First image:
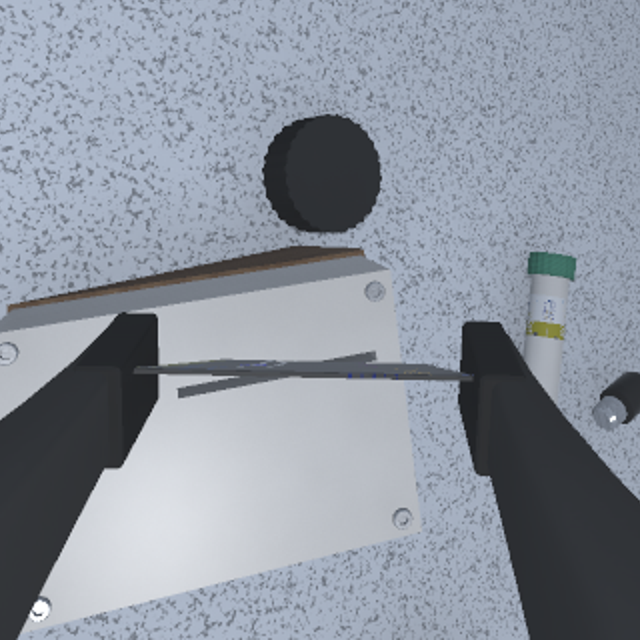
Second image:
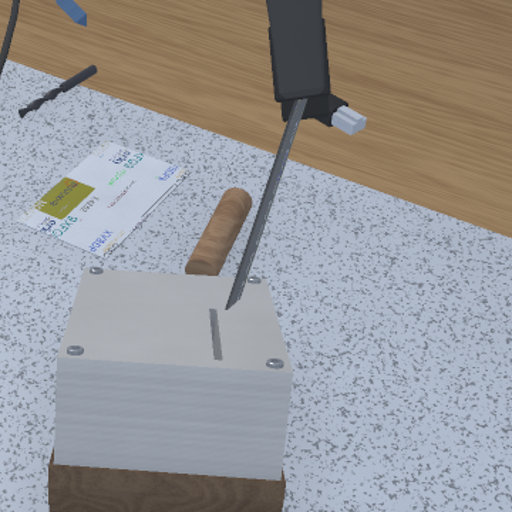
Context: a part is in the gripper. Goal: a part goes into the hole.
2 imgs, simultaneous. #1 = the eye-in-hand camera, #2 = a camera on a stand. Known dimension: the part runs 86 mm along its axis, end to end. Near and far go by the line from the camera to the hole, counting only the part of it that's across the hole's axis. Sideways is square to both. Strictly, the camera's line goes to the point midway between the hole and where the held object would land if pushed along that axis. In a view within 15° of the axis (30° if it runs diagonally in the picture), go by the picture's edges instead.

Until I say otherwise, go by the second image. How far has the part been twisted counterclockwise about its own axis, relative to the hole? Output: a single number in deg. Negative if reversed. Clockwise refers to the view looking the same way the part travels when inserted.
-10

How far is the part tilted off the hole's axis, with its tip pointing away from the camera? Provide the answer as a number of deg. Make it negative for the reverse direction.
-12

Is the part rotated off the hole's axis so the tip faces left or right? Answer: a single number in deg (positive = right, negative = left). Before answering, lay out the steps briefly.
Tip at [233, 304]
50 mm back along its center line: [280, 163]
If it were straight, that would be at [246, 159]
The difference has a component of 34.7 px right
At about 3.03 px/mm, that's 34.7 / 3.03 = 11.5 mm
Its tail end leans asin(11.5 / 50) = 13° that way, so its tip points left
So: -13

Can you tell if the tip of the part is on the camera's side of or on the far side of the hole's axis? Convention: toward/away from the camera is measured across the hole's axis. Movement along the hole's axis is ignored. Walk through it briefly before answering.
The second image: tip at [233, 304], hole at [215, 332]
The first image: tip at [324, 363], hole at [280, 373]
Let g be the gap along the axis, d the offset away from the second image's camera, and s the offset to the right in the second image
s ≈ 5.2 mm
In the second image it looks 10.4 mm out along the axis: 0.95 g + 0.32 d = 10.4
In the first image it looks 11.4 mm across the axis (right is positive): -0.92 d + 0.39 s = 11.4
Solving: g = 14.4 mm, d = -10.2 mm
So: Camera's side

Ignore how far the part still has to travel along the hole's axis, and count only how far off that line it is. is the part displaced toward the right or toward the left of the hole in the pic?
toward the right
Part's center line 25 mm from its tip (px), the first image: [320, 365]
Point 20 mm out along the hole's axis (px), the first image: [290, 393]
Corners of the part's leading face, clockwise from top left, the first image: [227, 359], [420, 363], [420, 367], [227, 362]
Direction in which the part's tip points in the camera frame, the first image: [-0.04, 0.23, 0.97]
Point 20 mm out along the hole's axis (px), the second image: [220, 279]
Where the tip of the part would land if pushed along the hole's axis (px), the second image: [229, 343]
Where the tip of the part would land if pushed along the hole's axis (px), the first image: [315, 351]
